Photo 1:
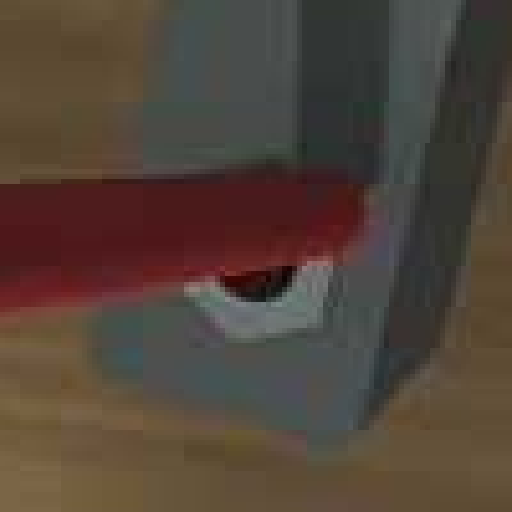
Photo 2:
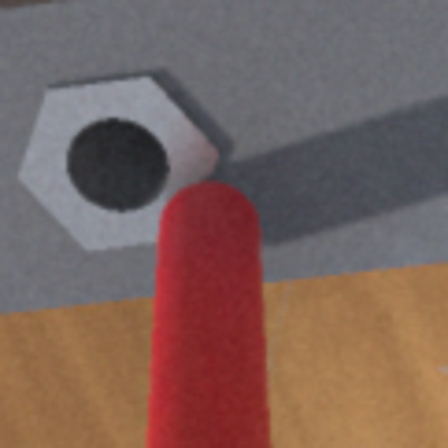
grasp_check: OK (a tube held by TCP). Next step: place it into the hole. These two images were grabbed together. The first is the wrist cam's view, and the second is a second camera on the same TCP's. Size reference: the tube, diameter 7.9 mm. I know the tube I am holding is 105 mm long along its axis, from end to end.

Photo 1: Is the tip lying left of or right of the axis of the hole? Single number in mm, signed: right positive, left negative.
7.0
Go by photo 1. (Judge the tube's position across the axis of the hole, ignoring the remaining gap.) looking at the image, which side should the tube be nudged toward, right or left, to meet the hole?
left
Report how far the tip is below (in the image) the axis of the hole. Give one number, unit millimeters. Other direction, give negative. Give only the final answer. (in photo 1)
-4.7
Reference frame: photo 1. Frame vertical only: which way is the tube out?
Toward the top
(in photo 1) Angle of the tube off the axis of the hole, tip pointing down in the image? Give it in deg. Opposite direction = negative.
11
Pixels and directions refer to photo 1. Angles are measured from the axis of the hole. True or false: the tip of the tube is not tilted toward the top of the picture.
True
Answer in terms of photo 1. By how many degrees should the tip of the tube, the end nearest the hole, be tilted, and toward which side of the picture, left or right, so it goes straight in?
5° to the left
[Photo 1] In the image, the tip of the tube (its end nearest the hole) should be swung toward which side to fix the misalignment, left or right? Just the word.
left
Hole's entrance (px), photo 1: (253, 257)
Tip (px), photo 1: (322, 212)
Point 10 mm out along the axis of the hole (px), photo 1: (204, 289)
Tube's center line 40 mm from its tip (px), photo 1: (43, 244)
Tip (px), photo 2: (209, 229)
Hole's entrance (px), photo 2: (117, 165)
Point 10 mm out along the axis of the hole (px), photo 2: (96, 222)
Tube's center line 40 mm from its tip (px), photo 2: (208, 418)
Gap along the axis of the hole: 1.8 mm
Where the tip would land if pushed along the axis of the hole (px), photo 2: (212, 219)
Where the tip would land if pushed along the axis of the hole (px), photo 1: (330, 207)
